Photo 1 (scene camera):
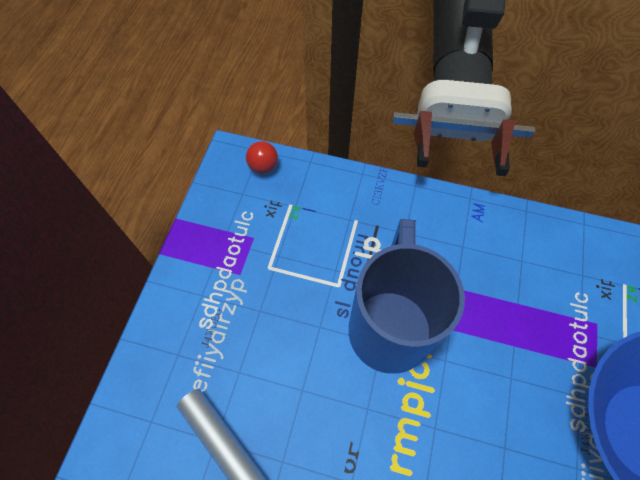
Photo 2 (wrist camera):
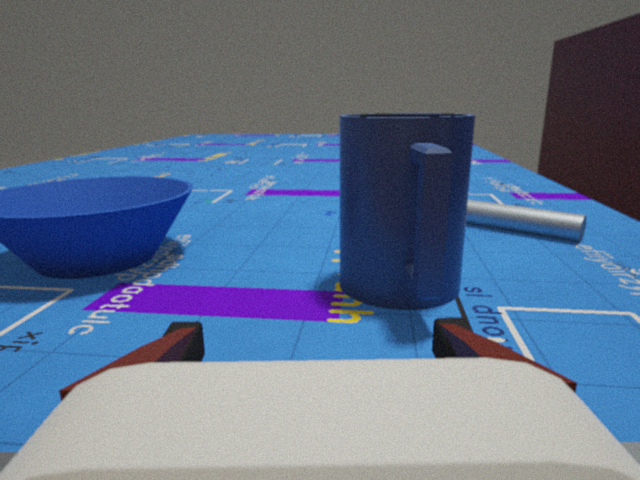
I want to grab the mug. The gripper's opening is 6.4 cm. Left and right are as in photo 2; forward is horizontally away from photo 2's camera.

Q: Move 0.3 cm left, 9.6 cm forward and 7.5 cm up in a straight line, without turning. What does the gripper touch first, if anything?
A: Nothing
